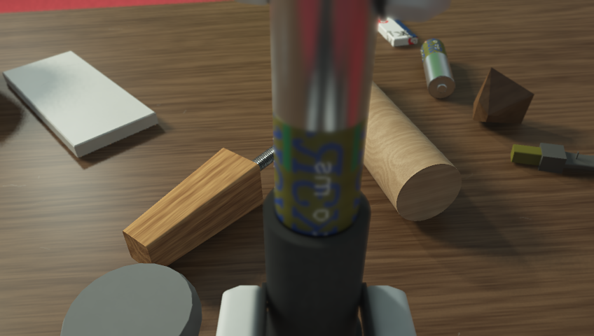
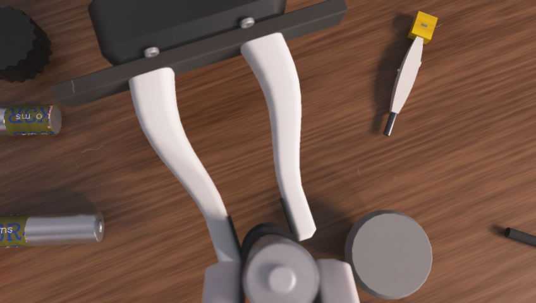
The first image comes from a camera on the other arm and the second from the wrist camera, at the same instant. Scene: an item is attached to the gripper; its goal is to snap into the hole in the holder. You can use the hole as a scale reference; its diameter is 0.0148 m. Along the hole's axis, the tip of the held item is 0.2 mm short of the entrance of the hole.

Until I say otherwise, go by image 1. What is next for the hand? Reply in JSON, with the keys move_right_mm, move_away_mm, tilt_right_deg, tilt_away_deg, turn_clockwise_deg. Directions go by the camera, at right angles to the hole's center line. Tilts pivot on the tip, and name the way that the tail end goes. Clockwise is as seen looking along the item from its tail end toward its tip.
{"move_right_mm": 0.0, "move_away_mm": 0.0, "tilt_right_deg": 0, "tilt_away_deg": 0, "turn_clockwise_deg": 0}
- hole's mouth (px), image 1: (316, 207)
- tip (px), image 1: (316, 207)
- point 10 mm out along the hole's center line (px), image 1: (318, 161)
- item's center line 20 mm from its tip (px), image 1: (320, 107)
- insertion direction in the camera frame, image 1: [0.00, 0.81, 0.59]
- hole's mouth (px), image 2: (272, 258)
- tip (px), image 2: (272, 258)
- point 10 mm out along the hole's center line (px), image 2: (273, 261)
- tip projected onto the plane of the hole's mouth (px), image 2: (272, 258)
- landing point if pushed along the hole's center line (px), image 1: (316, 207)
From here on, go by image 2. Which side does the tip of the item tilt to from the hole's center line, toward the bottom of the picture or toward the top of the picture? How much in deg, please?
0°
